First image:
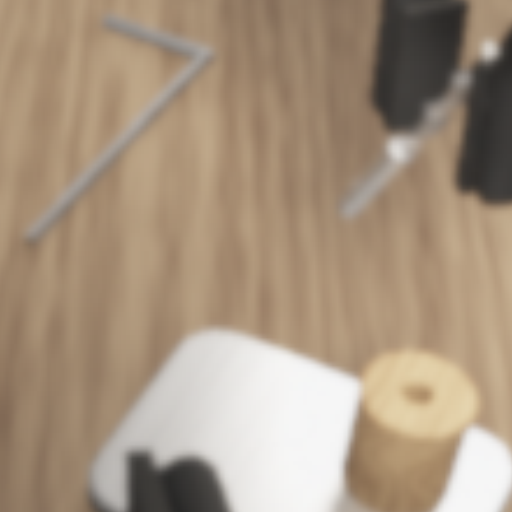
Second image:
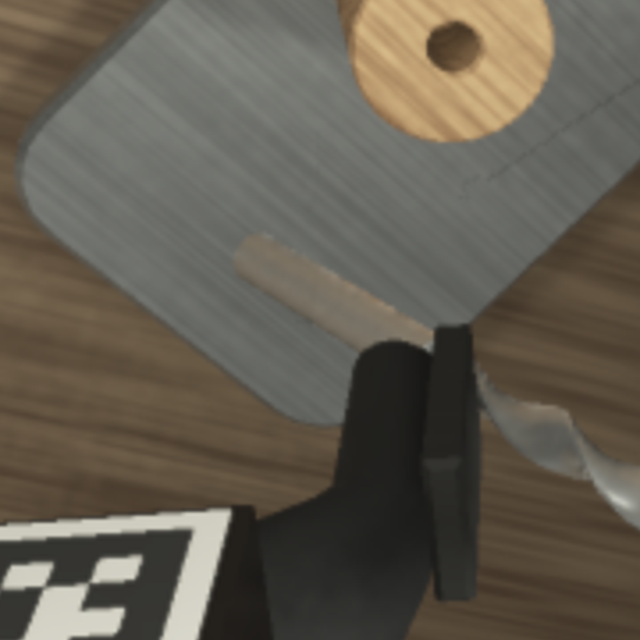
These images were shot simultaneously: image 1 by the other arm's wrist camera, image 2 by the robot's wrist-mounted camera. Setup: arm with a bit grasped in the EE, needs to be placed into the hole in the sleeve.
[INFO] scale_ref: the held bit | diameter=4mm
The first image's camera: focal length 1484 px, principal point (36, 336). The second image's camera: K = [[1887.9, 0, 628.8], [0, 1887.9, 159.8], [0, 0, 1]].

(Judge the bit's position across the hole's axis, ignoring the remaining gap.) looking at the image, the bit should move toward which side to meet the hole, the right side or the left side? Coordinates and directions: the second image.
the right side
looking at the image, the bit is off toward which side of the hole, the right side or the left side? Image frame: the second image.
the left side
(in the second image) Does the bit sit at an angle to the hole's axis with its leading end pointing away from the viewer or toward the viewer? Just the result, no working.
Toward
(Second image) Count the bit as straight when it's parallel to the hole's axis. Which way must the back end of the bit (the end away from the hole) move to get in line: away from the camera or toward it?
Toward it
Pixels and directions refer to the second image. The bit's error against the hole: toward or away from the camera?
Away
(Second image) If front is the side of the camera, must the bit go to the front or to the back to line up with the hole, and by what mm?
To the front, 4.5 mm.
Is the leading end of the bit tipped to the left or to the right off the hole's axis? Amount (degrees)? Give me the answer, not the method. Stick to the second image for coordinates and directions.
Left, 30°
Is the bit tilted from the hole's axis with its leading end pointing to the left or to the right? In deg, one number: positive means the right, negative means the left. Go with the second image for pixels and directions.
-30
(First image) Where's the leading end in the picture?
(347, 206)
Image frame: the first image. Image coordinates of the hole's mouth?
(418, 392)
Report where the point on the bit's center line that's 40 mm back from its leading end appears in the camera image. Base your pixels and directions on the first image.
(451, 98)
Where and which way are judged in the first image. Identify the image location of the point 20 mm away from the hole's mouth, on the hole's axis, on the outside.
(443, 299)
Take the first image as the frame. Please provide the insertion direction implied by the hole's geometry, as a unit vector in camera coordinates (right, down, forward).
[-0.01, 0.71, 0.70]
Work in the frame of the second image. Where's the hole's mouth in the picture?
(453, 48)
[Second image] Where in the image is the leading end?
(253, 255)
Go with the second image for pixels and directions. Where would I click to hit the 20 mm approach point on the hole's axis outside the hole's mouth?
(484, 127)
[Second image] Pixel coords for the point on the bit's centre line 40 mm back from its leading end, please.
(598, 466)
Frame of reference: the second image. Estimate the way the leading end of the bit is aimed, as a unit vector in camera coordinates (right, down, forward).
[-0.68, -0.30, 0.67]
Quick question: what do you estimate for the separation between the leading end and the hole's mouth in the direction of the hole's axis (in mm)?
24.4 mm
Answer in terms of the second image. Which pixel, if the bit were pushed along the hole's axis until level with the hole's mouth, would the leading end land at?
(244, 142)
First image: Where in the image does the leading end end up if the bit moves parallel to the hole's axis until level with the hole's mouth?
(324, 320)
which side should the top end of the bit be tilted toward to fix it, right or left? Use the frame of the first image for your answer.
left
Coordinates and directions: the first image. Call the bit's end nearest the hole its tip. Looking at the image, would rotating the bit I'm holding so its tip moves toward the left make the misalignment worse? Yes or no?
Yes
